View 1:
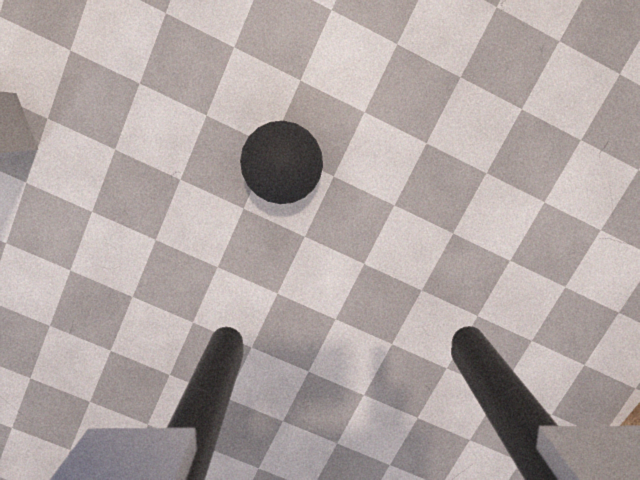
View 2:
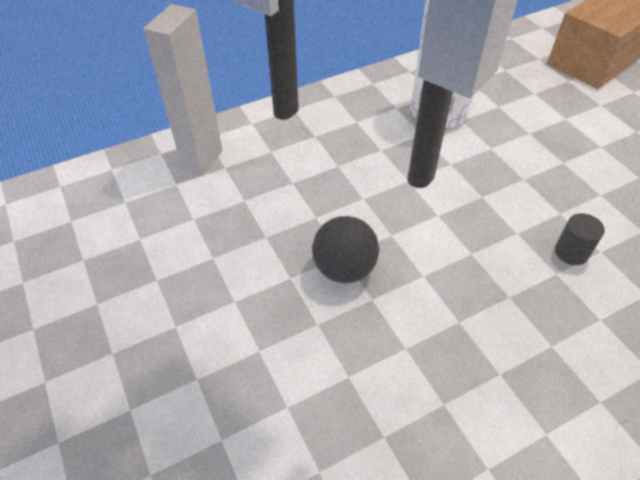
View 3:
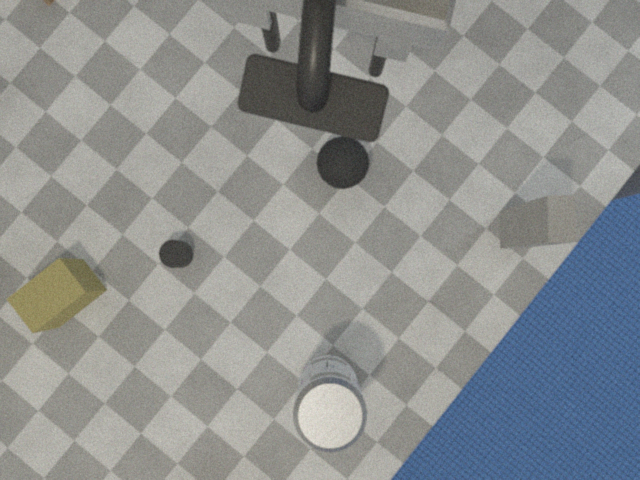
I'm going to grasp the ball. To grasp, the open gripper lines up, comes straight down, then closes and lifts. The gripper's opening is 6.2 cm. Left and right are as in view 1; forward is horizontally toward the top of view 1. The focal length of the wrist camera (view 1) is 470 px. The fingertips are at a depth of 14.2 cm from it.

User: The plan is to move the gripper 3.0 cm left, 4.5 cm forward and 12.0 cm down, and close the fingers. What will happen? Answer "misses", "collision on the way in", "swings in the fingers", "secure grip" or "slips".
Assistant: slips

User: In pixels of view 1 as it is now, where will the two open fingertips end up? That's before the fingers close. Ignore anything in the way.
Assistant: (217, 164) and (334, 164)

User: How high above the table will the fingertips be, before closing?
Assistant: 4.4 cm
